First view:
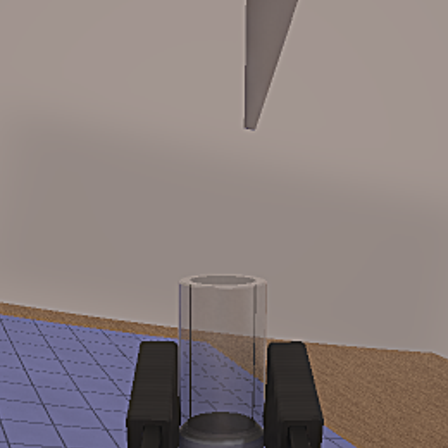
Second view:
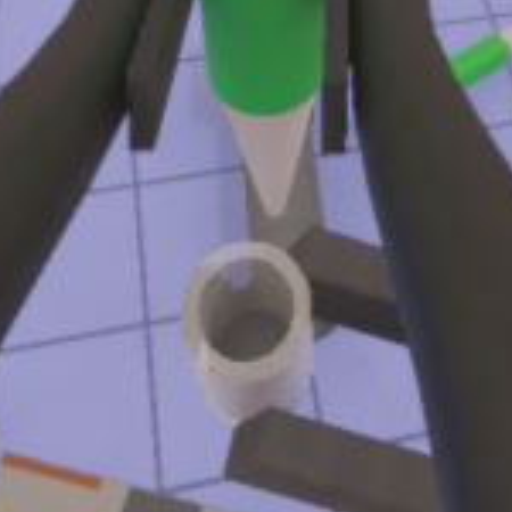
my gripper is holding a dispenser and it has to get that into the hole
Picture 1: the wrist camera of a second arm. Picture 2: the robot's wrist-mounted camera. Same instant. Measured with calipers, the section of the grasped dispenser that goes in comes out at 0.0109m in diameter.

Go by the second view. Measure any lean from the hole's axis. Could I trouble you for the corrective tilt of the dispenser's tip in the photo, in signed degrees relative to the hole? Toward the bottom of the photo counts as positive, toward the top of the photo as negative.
-9.8°

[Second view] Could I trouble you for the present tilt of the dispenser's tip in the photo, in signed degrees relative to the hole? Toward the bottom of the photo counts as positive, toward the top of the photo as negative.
+9.8°

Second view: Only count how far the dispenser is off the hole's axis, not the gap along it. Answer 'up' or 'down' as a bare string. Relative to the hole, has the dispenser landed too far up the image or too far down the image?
up

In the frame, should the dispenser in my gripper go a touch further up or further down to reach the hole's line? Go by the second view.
down

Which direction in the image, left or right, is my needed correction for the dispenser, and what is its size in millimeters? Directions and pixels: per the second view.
Left, 4.4 mm

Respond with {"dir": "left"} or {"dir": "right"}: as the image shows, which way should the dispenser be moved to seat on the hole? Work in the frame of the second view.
{"dir": "left"}
